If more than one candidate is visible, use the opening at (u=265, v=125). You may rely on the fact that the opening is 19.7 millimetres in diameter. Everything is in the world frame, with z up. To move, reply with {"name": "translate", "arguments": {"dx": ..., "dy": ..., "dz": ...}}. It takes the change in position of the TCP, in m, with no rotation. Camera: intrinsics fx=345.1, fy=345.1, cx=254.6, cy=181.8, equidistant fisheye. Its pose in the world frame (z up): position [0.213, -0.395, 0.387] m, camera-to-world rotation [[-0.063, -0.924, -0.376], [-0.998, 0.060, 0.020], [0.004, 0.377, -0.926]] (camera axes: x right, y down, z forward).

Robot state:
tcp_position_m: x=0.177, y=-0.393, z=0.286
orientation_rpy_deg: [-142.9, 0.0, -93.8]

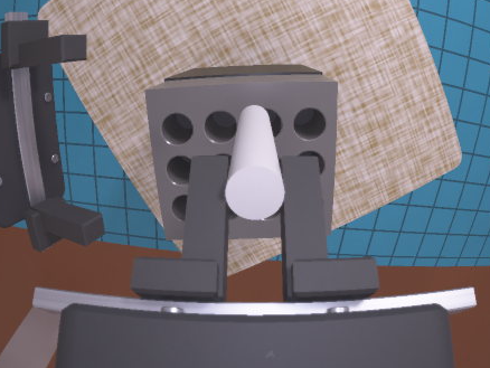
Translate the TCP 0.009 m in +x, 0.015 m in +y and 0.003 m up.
{"name": "translate", "arguments": {"dx": 0.009, "dy": 0.015, "dz": 0.003}}
